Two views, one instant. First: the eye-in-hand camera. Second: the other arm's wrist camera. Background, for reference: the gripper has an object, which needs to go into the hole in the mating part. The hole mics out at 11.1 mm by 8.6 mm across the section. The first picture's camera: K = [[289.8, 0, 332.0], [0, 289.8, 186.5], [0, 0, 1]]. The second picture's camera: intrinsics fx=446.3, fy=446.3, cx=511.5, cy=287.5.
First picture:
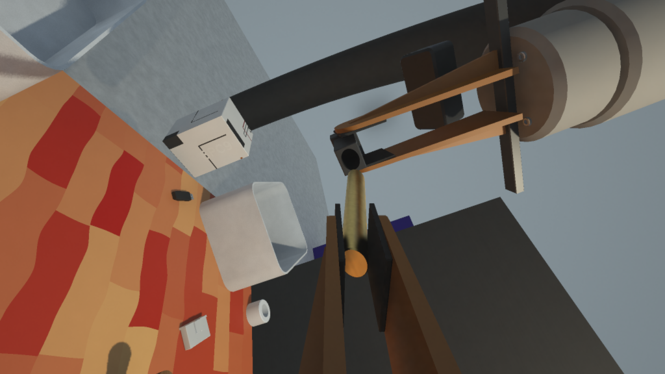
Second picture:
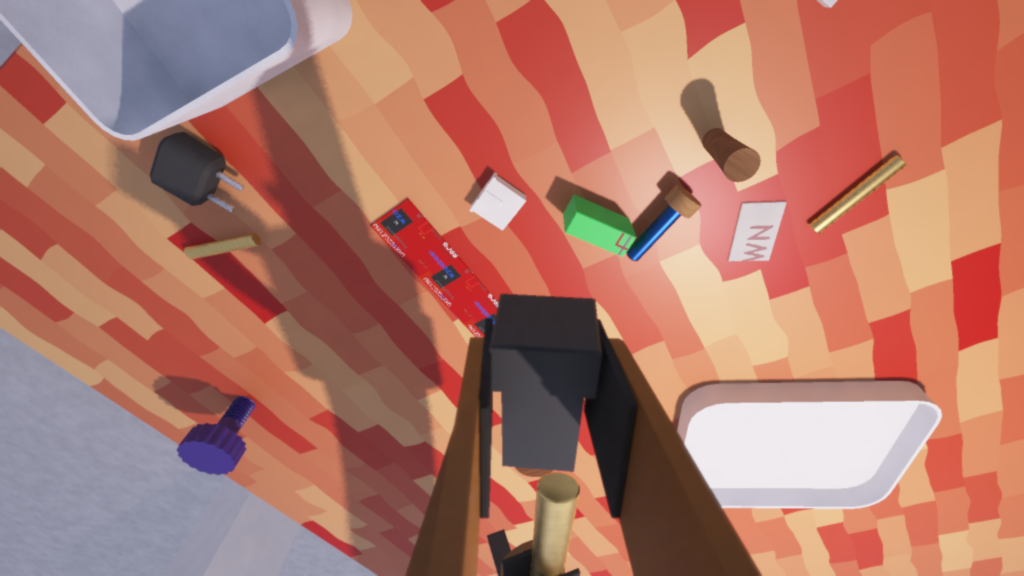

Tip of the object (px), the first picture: (356, 179)
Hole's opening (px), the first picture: (350, 159)
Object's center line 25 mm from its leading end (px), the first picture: (355, 205)
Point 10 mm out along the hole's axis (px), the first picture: (351, 165)
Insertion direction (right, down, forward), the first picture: [0.00, -0.38, 0.93]
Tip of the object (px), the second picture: (558, 486)
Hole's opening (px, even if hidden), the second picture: (539, 445)
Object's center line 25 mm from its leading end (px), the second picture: (552, 533)
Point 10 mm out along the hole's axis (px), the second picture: (537, 474)
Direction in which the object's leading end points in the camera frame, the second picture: [0.00, -0.77, -0.64]
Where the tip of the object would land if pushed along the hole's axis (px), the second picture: (562, 445)
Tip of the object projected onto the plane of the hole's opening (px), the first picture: (353, 168)
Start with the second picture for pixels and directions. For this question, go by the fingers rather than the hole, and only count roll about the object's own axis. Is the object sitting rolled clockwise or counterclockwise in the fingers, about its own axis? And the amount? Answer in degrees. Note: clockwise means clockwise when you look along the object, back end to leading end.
21 degrees counterclockwise
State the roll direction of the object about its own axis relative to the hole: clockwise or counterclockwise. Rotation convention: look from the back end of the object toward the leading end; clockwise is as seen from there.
Clockwise
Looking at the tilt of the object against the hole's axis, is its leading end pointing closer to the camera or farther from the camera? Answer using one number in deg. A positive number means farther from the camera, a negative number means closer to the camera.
-5
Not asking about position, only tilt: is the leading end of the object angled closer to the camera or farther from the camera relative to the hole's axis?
Closer
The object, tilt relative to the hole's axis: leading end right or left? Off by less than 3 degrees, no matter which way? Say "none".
none
